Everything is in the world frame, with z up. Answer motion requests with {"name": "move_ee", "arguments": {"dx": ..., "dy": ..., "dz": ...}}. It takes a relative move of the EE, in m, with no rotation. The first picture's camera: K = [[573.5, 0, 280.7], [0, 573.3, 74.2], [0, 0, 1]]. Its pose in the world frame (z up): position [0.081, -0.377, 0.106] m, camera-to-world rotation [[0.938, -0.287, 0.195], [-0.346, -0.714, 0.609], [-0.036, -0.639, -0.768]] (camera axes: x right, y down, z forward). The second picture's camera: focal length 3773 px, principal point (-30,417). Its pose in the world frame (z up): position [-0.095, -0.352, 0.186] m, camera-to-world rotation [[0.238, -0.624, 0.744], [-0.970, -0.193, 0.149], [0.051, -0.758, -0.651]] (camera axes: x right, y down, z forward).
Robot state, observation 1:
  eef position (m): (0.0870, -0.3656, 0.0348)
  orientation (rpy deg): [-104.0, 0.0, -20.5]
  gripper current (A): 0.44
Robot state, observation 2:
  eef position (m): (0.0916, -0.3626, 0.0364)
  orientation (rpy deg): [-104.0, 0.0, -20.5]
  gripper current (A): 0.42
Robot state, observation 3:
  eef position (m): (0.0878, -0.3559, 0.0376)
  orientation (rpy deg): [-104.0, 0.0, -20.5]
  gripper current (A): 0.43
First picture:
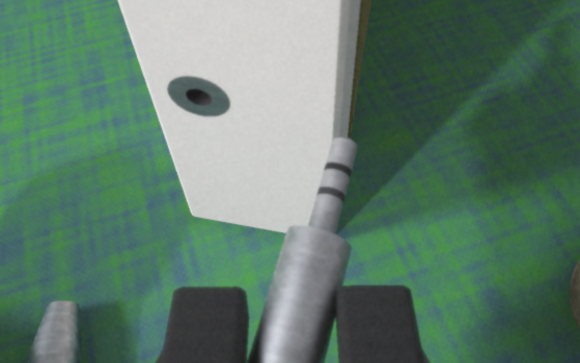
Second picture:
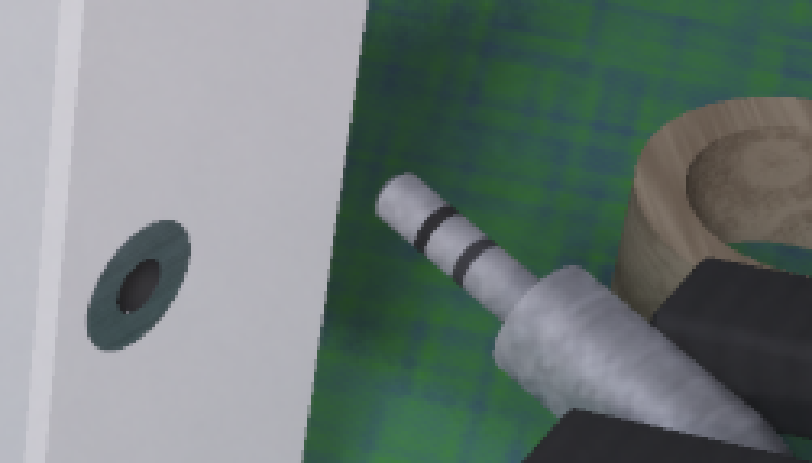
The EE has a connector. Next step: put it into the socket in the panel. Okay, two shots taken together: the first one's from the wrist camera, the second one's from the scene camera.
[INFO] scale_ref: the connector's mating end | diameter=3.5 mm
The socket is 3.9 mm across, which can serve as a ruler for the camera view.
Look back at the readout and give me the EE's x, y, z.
(0.0878, -0.3559, 0.0376)
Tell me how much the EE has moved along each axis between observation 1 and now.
(0.0008, 0.0097, 0.0028)
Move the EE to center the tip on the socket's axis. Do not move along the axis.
{"name": "move_ee", "arguments": {"dx": -0.0180, "dy": 0.0112, "dz": 0.0017}}
